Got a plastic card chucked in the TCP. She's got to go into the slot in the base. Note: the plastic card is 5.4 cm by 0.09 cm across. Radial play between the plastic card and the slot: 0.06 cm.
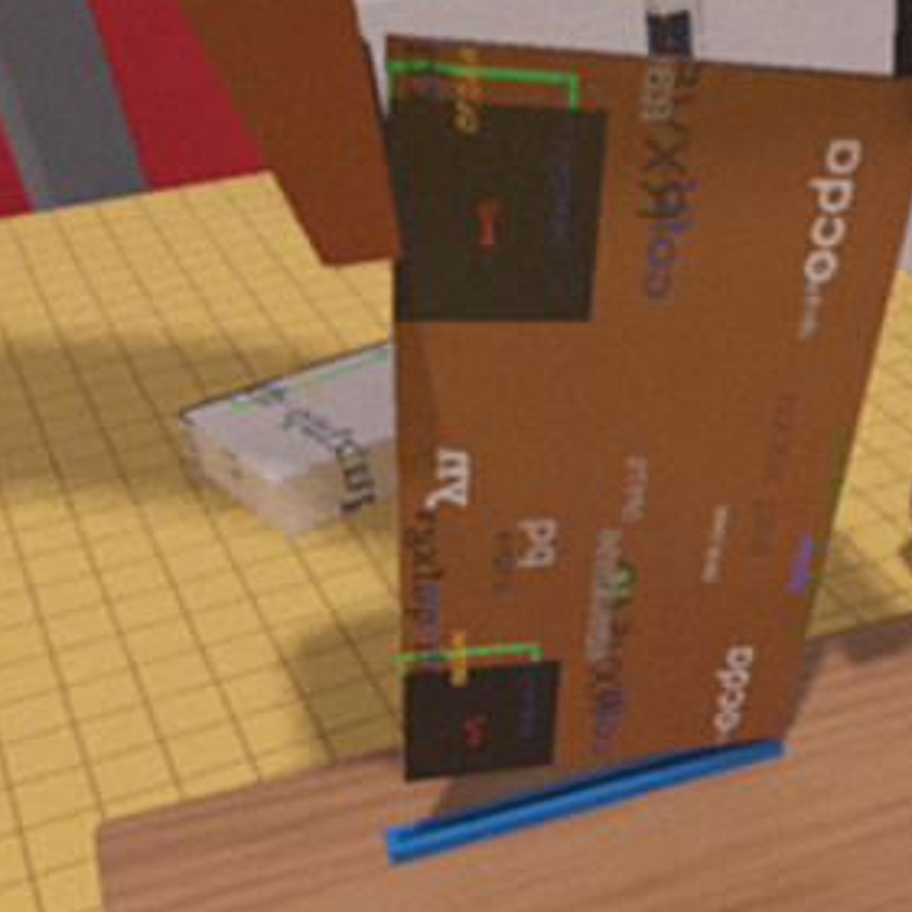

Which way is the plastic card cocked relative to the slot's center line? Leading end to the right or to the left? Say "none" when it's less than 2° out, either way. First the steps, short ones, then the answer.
Leading end at [602, 757]
50 mm back along its center line: [643, 422]
If it were straight, that would be at [554, 406]
The difference has a component of 85.5 px to the right
At about 9.05 px/mm, that's 85.5 / 9.05 = 9.4 mm
Its tail end leans asin(9.4 / 50) = 11° that way, so its leading end points to the left
So: left
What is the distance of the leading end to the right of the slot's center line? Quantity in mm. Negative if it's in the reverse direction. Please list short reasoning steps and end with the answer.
Leading end at [602, 757], slot at [589, 784]
Gap along the axis ≈ 6.9 mm
Pushed straight in, it lands at [607, 795]
Its miss has a component of 16.9 px to the right
Scale that way ≈ 7.1 px/mm
Offset = 16.9 / 7.1 = 2.4 mm
So: 2.4
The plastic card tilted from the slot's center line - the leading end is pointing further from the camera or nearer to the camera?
further
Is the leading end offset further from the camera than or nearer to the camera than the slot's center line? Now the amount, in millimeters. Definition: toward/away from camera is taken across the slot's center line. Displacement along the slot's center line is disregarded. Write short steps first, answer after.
Leading end at [602, 757], slot at [589, 784]
Gap along the axis ≈ 6.9 mm
Pushed straight in, it lands at [607, 795]
Its miss has a component of 12.8 px nearer to the camera
Scale that way ≈ 4.57 px/mm
Offset = 12.8 / 4.57 = 2.8 mm
So: nearer, 2.8 mm
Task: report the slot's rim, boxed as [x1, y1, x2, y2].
[398, 732, 767, 842]
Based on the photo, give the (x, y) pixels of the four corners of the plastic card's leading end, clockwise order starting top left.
[413, 779], [770, 733], [773, 737], [415, 784]
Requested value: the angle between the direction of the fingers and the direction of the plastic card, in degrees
12°
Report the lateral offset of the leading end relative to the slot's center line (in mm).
3.7 mm
